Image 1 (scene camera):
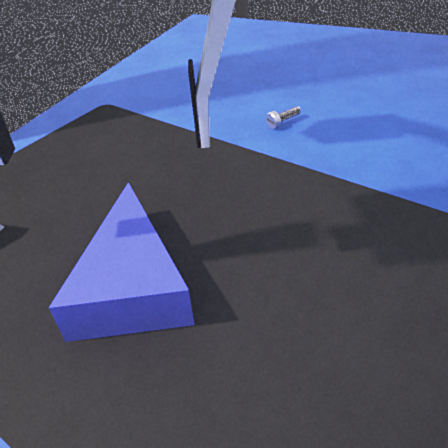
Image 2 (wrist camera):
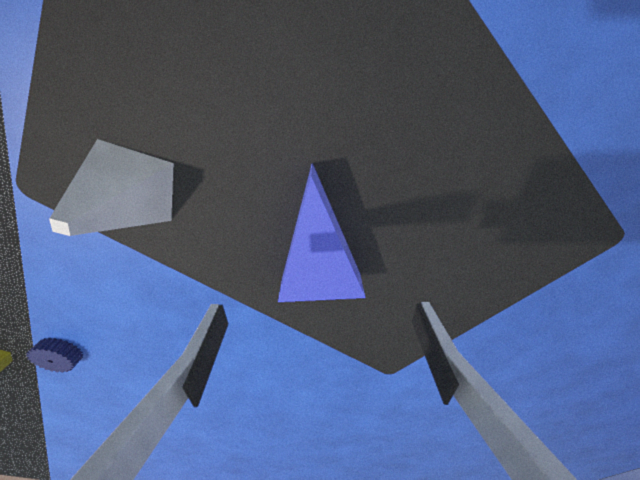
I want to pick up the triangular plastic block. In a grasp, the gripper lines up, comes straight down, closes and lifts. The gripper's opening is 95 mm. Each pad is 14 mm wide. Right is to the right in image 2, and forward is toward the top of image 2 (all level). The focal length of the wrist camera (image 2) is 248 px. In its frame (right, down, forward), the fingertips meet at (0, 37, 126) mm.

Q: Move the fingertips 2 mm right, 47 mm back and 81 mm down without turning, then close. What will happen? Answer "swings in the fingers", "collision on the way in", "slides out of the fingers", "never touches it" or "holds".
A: holds
